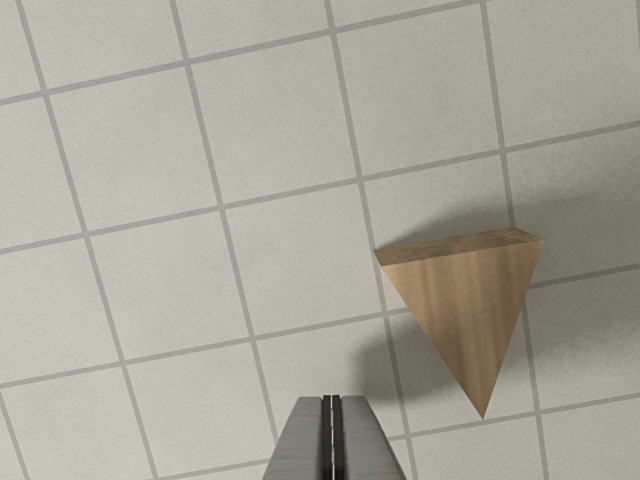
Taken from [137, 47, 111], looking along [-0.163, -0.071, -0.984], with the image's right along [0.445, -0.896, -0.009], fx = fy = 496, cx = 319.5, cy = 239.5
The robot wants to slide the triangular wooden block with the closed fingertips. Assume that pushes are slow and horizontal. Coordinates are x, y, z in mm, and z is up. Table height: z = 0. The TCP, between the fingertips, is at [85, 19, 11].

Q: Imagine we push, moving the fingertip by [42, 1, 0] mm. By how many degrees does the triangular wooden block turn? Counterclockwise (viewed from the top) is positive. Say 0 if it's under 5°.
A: -36
